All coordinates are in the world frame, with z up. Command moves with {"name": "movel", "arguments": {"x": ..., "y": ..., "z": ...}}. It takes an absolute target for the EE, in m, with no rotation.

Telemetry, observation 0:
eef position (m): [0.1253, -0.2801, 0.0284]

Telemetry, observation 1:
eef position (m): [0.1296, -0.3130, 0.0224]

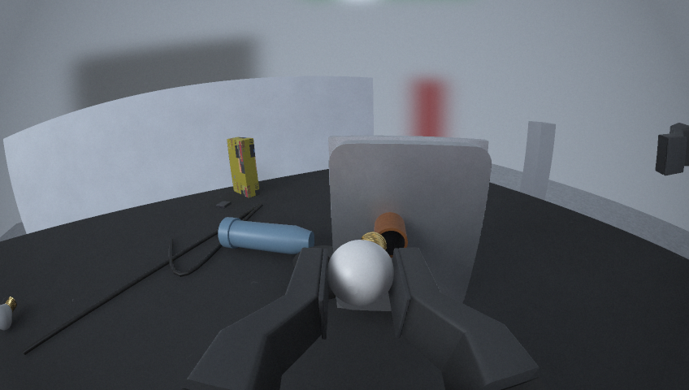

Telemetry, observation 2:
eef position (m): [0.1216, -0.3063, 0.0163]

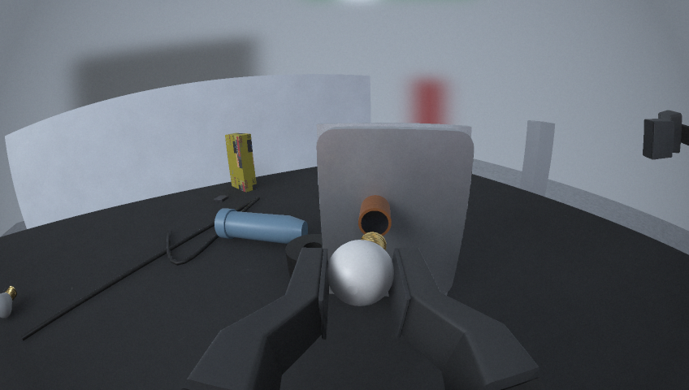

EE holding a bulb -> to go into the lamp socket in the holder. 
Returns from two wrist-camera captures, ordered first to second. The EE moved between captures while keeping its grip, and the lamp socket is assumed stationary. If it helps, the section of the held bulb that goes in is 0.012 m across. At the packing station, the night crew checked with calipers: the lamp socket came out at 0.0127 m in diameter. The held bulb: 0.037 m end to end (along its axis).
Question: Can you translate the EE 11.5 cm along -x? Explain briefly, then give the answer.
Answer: Now at [0.1216, -0.3063, 0.0163]
Move by [-0.1150, 0.0000, 0.0000]
x: 0.1216 - 0.1150 = 0.0066
y: -0.3063 + 0.0000 = -0.3063
z: 0.0163 + 0.0000 = 0.0163
So: {"name": "movel", "arguments": {"x": 0.0066, "y": -0.3063, "z": 0.0163}}
